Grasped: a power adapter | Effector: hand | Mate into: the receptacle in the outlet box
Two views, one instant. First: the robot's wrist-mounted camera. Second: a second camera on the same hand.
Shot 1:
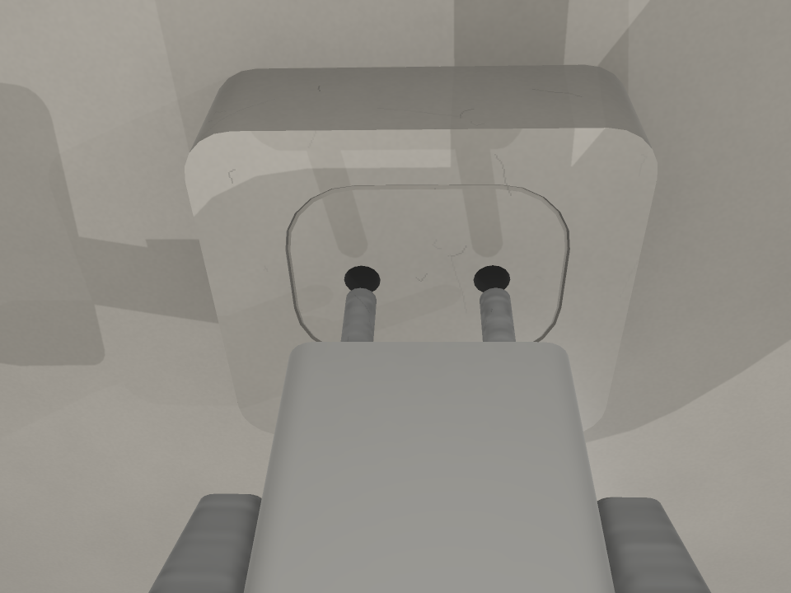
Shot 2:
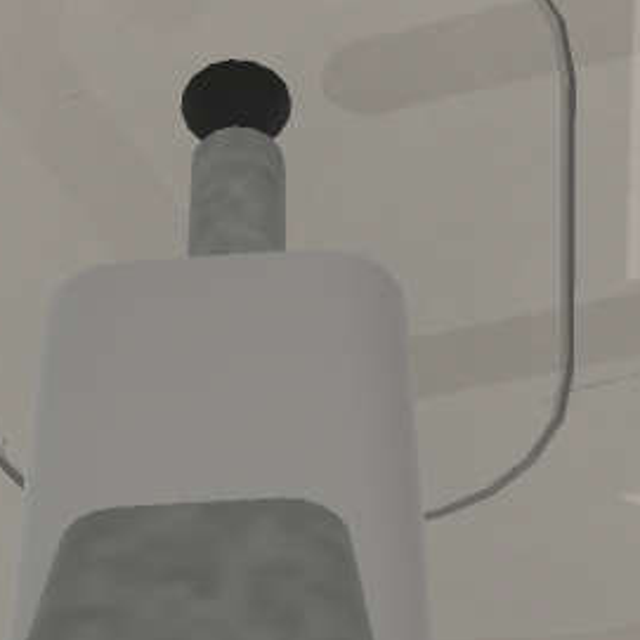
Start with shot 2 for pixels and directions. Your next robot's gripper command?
It's lined up and straight, so slide it straight in.
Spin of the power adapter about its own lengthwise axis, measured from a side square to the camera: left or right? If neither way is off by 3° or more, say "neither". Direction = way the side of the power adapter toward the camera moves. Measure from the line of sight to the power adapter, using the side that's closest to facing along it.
Left
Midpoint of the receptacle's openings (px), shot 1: [426, 279]
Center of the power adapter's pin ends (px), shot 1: [427, 297]
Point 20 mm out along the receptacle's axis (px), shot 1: [426, 378]
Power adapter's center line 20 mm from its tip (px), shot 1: [428, 402]
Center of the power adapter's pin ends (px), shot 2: [256, 312]
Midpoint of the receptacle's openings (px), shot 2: [253, 258]
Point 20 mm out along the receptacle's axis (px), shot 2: [254, 542]
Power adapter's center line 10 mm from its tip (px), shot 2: [255, 452]
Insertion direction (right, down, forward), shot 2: [0.02, -0.65, 0.76]
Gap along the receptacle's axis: 4.1 mm
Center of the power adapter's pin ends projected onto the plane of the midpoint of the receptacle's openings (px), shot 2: [255, 260]
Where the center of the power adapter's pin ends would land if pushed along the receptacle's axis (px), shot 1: [427, 279]
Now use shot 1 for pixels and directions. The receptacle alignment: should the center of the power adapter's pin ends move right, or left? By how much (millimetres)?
0.1 mm left
